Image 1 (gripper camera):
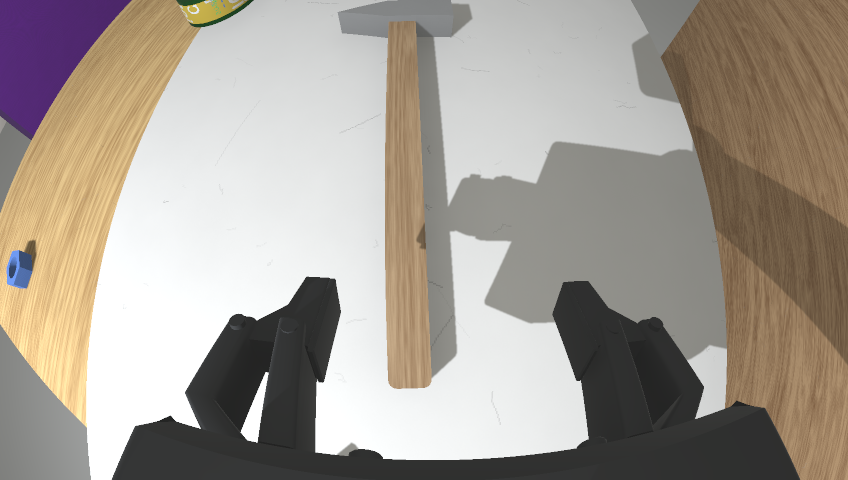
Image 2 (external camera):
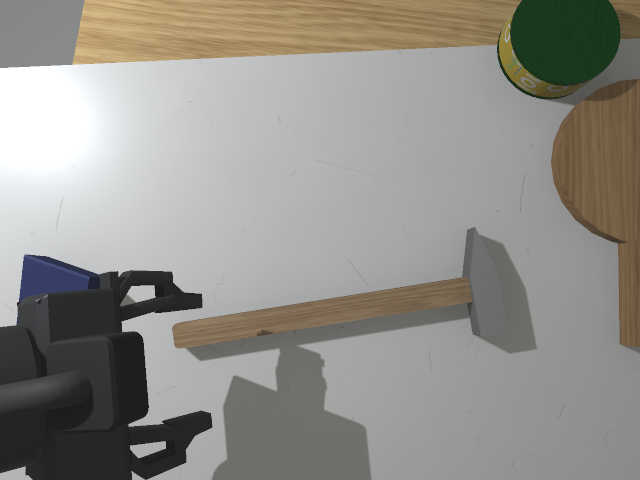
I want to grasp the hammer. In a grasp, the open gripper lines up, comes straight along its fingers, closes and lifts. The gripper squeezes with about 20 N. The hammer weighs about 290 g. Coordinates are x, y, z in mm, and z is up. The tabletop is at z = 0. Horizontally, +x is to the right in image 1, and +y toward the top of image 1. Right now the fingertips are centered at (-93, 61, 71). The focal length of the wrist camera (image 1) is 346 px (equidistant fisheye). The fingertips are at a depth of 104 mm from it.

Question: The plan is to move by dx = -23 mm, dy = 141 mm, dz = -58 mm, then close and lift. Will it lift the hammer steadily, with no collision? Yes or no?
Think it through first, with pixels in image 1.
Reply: Open fingertips: (345, 82) and (454, 83)
Their height above the table: 13 mm
Way in: clear.
The fingers overlap it by 14 mm from their tips.
Width at the pads: 19 mm
Once gripped, the pads press on it head-on.
Weight: about 290 g
Center of mass: (405, 34)
The pads can hold that.
Answer: Yes

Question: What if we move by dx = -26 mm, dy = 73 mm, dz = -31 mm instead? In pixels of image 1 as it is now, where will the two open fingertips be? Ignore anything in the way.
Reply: (312, 148) and (459, 149)

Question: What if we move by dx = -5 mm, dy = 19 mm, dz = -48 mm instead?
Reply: (353, 269) and (503, 272)

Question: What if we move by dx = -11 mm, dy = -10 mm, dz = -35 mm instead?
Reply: (330, 330) and (500, 334)

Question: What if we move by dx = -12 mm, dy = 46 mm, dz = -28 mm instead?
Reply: (332, 196) and (494, 199)
